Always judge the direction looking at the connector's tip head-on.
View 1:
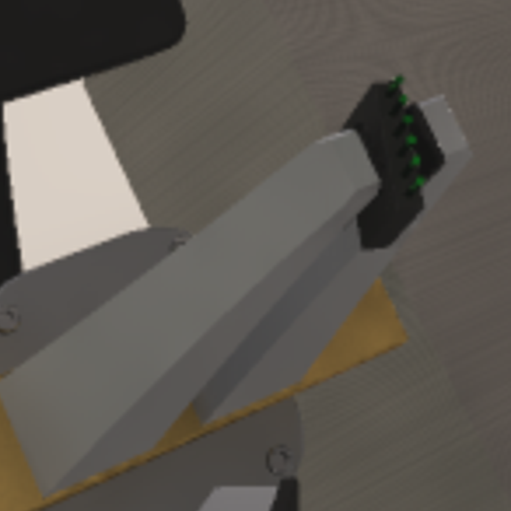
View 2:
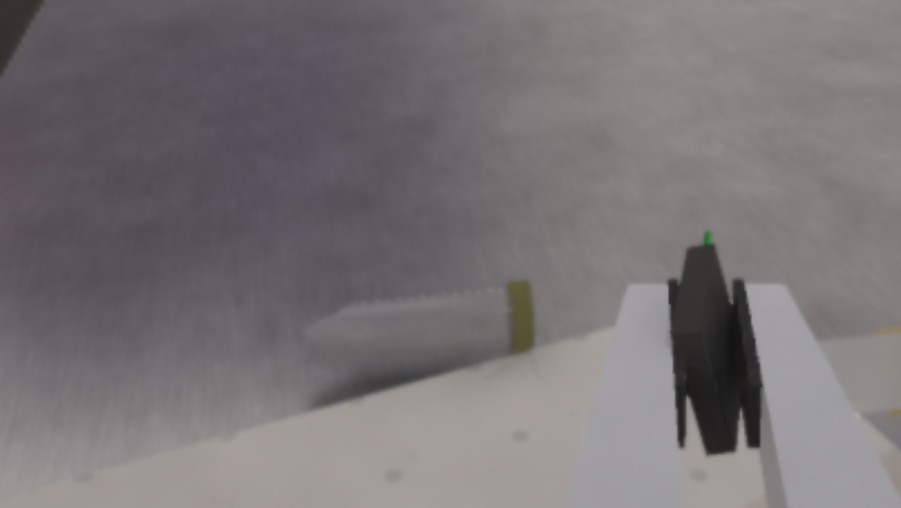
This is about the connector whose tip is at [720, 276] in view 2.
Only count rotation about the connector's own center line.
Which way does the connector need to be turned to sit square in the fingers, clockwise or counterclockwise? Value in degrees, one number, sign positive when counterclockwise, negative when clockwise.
+15.4

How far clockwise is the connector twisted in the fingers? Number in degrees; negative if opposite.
+15.4
